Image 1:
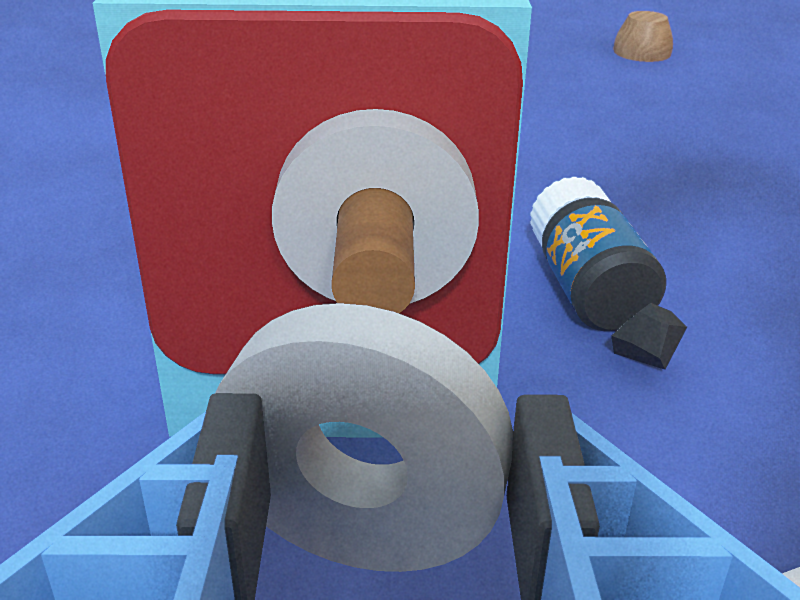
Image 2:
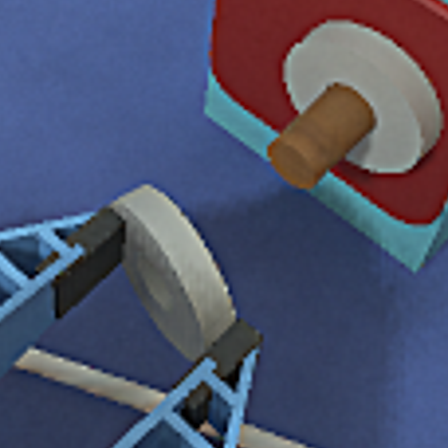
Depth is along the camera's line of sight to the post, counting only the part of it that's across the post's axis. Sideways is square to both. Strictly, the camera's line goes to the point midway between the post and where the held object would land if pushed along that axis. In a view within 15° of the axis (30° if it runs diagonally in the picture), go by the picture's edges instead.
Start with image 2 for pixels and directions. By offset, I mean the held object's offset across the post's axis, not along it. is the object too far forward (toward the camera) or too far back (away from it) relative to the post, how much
too far forward, 1.3 mm
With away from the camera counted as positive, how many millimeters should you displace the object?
1.3 mm
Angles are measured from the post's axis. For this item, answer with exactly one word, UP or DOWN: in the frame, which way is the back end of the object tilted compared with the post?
UP
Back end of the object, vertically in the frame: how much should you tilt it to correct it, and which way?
14°, down
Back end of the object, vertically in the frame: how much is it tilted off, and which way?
14°, up
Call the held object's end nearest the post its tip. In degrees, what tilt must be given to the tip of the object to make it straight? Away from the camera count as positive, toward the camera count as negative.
+5°
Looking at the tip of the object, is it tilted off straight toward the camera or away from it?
Toward
